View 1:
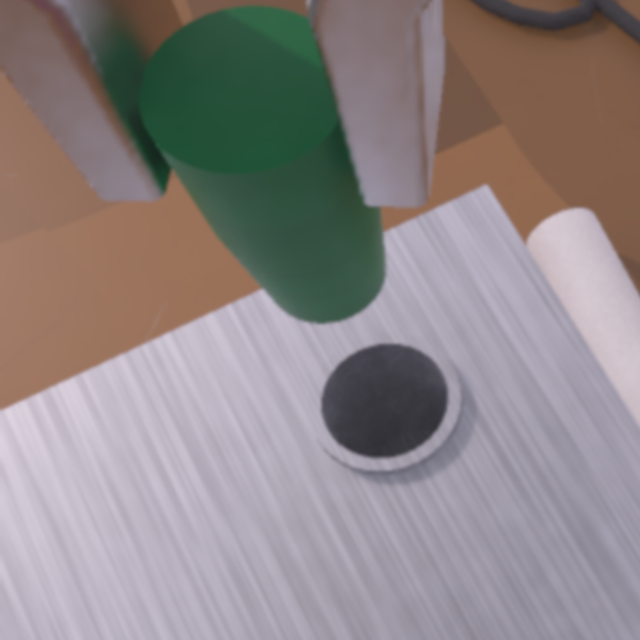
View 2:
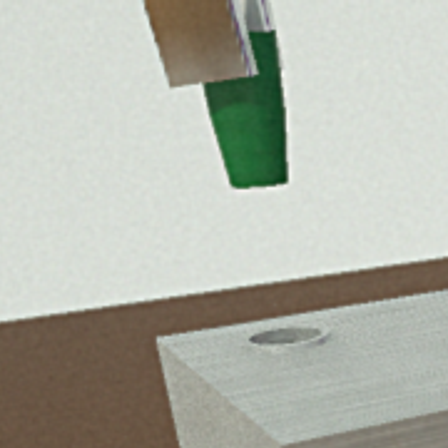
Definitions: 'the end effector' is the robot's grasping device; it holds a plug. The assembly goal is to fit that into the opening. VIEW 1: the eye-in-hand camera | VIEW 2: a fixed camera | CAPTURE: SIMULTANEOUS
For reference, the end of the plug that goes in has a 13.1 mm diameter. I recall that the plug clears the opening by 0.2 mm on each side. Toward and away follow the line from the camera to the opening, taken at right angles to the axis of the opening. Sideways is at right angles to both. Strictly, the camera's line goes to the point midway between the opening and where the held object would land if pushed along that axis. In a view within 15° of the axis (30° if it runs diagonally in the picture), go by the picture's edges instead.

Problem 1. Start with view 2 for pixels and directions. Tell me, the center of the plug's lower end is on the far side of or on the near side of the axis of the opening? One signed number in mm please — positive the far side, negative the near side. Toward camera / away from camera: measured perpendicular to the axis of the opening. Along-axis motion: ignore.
0.0

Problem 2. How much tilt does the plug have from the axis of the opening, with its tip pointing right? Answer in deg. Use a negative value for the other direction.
0

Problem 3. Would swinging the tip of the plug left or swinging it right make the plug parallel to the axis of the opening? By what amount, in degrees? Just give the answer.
0 deg
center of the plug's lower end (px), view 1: (326, 271)
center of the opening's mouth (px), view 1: (385, 399)
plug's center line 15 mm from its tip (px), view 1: (281, 169)
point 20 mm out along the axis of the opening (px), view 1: (344, 310)
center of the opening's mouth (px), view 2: (285, 335)
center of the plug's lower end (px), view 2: (259, 184)
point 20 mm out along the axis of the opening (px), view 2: (267, 226)
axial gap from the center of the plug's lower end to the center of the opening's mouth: 27.1 mm
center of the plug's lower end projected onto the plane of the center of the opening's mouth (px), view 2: (285, 335)
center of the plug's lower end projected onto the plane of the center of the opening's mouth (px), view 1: (385, 399)
